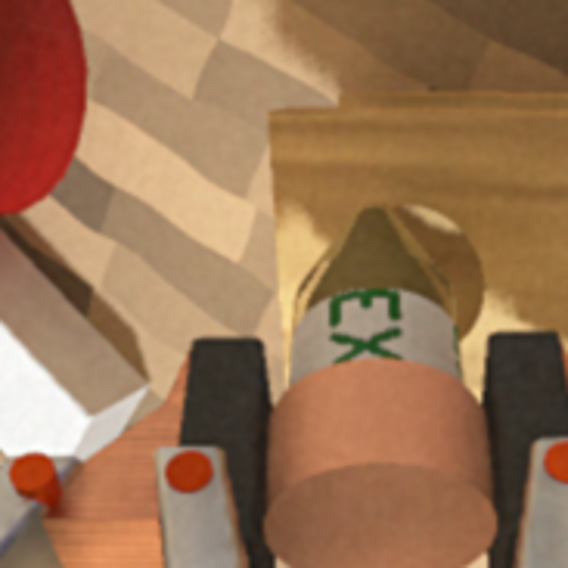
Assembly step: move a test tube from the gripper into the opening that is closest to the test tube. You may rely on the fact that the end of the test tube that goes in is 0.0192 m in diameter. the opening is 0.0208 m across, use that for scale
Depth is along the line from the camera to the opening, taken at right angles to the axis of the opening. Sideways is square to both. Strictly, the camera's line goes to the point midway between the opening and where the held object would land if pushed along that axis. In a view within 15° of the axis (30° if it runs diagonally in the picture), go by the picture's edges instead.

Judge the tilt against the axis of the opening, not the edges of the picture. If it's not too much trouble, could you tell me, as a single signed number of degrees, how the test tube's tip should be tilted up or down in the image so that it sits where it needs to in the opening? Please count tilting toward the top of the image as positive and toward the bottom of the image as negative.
-37°
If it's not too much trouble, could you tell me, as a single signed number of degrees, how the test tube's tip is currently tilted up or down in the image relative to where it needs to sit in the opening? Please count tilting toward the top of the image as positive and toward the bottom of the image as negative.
+37°
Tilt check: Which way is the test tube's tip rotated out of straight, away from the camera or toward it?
The tip is rotated 7° away from the camera.
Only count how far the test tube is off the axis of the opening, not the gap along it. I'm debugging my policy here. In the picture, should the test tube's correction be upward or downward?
Downward
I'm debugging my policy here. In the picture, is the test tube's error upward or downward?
Upward
